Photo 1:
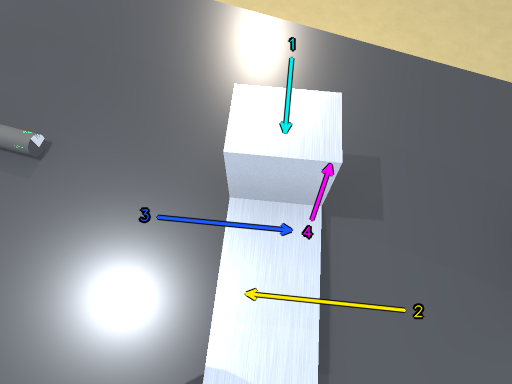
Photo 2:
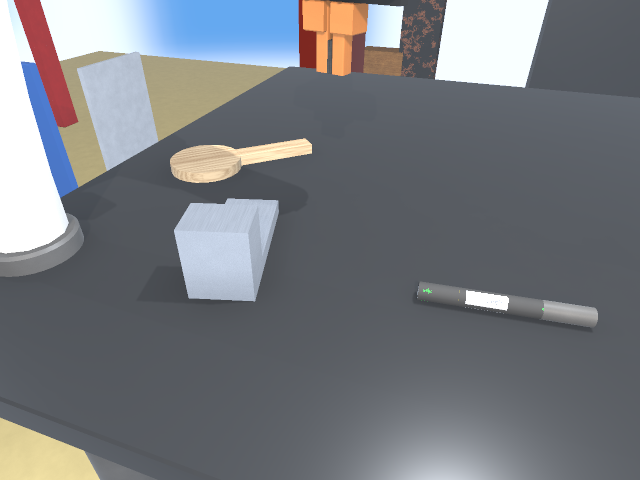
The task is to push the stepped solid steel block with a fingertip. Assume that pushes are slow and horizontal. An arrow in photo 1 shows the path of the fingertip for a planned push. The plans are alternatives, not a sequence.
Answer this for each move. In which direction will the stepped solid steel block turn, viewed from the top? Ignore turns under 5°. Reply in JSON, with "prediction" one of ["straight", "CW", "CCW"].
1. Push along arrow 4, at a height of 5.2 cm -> {"prediction": "CCW"}
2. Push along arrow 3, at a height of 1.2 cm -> {"prediction": "CCW"}
